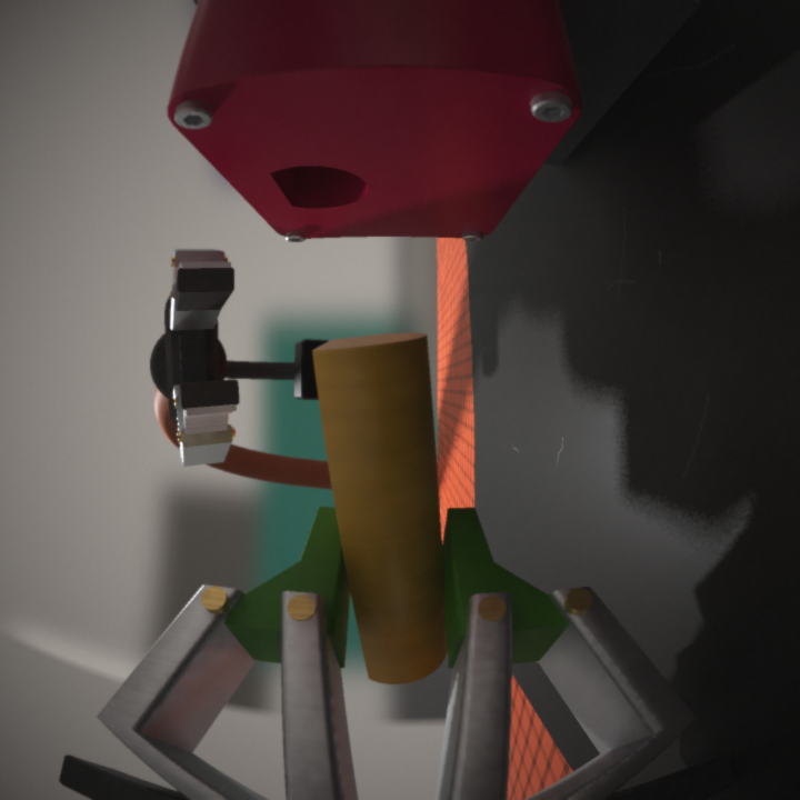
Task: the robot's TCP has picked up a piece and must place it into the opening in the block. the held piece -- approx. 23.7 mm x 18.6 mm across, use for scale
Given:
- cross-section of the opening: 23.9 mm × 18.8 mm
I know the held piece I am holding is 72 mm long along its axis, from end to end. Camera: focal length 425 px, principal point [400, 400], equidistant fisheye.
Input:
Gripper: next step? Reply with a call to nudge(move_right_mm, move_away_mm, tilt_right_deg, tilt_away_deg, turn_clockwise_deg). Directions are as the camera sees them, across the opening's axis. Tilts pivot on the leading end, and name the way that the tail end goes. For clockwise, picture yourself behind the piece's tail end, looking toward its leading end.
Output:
nudge(-10.0, 12.9, -7, -7, 0)
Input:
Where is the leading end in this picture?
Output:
[360, 340]
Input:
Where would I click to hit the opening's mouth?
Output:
[312, 189]
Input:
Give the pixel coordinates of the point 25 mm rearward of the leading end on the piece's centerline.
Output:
[375, 472]
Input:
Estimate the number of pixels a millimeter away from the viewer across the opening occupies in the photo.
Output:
1.8
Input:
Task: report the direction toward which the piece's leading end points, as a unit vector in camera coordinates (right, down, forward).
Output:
[-0.09, -0.97, -0.22]
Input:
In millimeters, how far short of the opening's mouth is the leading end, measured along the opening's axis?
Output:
33.9 mm
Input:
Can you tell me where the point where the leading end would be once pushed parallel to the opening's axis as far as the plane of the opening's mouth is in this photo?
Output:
[363, 164]
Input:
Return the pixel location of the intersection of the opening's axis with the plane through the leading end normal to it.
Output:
[307, 343]
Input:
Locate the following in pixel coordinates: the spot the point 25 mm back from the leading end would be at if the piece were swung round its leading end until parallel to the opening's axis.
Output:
[360, 478]
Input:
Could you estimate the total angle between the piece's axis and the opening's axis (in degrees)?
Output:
10
